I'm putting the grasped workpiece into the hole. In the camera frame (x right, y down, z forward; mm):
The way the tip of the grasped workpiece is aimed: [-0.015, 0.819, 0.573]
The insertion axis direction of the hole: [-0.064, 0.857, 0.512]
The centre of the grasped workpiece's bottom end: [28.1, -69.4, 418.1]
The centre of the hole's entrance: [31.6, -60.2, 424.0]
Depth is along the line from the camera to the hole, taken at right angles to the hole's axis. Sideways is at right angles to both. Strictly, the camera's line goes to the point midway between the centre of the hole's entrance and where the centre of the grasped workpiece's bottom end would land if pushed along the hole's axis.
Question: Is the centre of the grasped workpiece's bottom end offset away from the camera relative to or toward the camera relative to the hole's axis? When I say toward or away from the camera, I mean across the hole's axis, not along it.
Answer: Toward
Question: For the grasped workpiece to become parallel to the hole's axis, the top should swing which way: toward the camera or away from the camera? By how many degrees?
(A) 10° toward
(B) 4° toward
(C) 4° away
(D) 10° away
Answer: C
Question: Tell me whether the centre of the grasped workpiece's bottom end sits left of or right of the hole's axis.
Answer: Left
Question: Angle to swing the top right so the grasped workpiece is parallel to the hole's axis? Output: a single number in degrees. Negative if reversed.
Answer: 2
